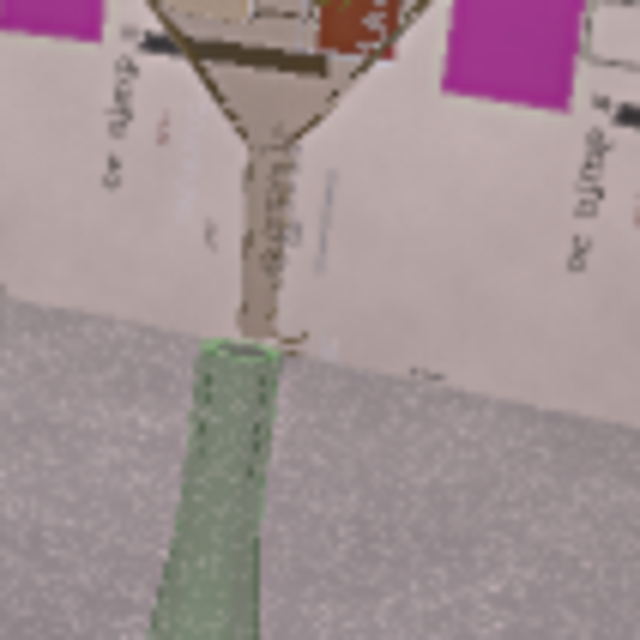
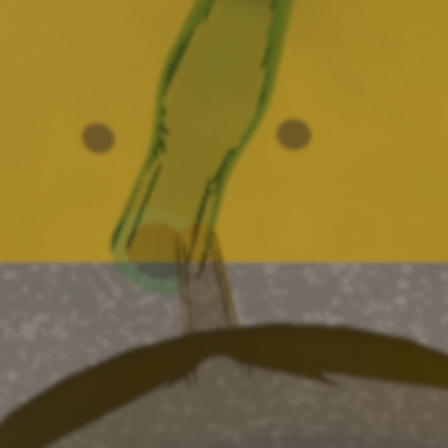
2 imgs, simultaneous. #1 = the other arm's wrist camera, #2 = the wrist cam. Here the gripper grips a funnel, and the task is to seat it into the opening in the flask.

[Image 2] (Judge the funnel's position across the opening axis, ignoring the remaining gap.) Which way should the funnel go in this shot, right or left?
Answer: It should go left.
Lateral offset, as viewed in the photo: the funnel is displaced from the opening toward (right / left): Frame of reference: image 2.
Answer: Right
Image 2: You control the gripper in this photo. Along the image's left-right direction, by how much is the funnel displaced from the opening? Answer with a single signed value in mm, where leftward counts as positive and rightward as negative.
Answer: -4.1 mm
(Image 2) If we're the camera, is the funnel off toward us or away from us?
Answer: toward us
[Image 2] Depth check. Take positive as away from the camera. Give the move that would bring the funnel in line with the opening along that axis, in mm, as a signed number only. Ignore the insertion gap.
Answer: +5.4
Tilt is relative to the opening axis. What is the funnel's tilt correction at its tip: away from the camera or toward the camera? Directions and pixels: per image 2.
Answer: The tip needs 5° toward the camera.
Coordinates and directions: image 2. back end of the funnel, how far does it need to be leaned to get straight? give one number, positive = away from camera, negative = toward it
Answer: +5°
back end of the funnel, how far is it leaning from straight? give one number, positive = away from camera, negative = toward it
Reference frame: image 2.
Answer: -5°
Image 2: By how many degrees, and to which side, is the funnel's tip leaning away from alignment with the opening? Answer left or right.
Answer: 12 degrees, left
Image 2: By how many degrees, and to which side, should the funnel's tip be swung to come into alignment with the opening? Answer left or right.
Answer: 12 degrees, right
